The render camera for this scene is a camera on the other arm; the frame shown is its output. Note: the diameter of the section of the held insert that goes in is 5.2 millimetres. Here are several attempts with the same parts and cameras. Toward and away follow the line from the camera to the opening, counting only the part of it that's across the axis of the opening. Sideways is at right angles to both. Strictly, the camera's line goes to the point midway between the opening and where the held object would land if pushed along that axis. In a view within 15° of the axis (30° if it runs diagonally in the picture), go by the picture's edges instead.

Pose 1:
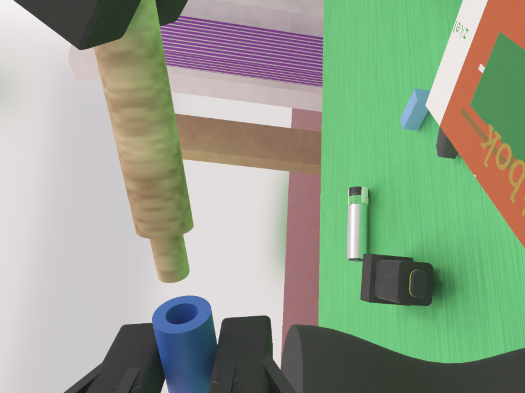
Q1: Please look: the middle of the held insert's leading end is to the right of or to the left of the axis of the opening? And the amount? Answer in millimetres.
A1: 0.0 mm
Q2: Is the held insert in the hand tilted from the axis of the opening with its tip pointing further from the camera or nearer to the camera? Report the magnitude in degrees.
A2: 0°
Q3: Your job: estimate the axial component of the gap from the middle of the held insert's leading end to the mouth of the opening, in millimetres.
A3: 8.0

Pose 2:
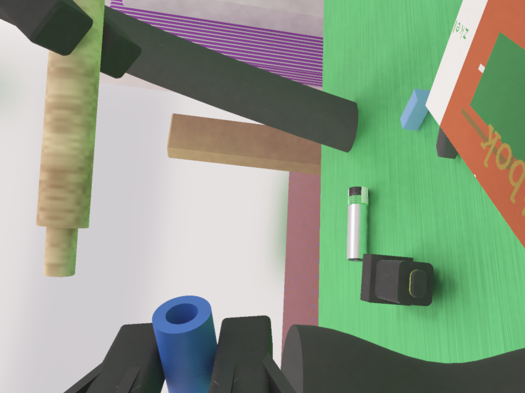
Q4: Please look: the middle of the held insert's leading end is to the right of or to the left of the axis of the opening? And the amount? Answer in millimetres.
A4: 17.9 mm left
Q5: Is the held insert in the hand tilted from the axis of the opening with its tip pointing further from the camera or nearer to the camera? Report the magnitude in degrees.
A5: 21° nearer
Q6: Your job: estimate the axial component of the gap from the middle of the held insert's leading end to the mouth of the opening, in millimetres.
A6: 5.5
